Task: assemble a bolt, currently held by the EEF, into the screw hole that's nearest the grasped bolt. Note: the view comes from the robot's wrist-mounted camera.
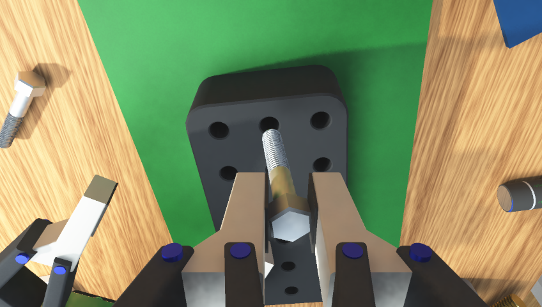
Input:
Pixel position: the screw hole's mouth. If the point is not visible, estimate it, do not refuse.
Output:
(269, 125)
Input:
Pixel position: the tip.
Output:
(271, 136)
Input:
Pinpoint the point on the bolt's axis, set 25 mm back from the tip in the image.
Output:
(279, 171)
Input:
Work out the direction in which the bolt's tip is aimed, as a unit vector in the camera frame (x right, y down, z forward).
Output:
[-0.11, -0.54, 0.83]
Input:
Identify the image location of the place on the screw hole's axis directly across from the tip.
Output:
(269, 147)
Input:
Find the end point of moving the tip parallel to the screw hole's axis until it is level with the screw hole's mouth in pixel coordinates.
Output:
(271, 115)
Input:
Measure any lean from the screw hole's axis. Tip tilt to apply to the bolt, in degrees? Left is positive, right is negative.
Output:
-6°
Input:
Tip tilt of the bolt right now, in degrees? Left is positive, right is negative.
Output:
+6°
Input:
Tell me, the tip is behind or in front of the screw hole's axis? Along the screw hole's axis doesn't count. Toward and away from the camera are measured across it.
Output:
In front
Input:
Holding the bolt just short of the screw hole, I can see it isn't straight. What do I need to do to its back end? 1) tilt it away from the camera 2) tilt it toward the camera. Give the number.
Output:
1
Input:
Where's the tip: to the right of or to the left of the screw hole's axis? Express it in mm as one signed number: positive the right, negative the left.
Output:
0.8
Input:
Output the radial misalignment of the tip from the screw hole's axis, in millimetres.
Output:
5.7
